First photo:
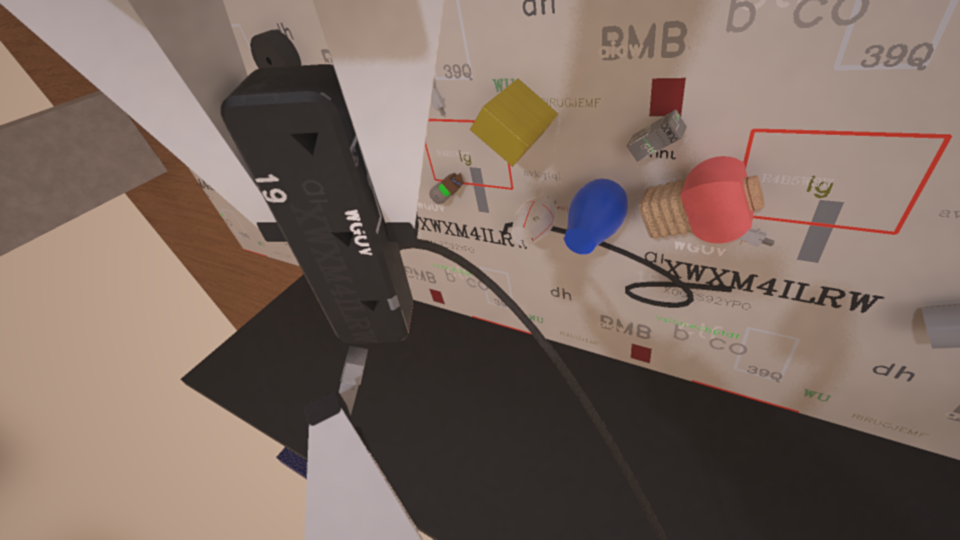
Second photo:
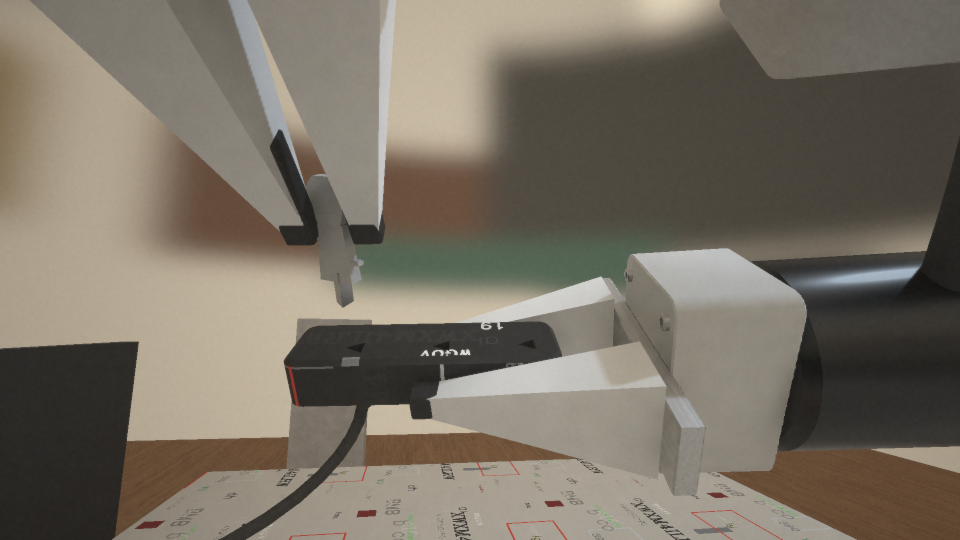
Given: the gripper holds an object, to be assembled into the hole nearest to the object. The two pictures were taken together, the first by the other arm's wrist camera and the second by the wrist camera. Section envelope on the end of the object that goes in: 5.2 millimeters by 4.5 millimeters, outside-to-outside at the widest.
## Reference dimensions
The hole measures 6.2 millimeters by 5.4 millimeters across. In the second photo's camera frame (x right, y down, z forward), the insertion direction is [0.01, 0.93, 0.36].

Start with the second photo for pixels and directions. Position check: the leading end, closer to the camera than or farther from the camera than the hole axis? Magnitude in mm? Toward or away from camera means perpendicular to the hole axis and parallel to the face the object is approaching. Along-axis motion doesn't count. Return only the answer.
farther, 2.5 mm

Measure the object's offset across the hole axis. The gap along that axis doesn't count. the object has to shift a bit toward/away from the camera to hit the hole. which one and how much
toward, 2.5 mm

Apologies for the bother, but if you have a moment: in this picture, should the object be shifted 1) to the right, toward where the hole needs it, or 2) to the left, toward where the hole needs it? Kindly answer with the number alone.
1

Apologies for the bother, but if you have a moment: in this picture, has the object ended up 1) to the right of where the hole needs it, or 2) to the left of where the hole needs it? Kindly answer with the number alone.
2

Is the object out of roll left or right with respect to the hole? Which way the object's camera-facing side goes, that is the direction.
left

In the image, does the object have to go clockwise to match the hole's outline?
No.
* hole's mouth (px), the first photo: (371,304)
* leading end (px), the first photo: (358,350)
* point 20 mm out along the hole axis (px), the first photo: (357,361)
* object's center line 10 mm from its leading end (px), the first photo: (350,381)
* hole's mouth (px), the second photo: (357,347)
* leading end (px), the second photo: (344,303)
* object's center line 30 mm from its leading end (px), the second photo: (331,208)
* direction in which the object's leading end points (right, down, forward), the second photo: [0.01, 0.93, 0.36]
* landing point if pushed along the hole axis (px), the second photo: (350,344)
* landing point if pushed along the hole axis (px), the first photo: (367,310)

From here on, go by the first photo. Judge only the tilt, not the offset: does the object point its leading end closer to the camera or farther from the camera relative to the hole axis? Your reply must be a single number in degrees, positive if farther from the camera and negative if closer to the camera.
0
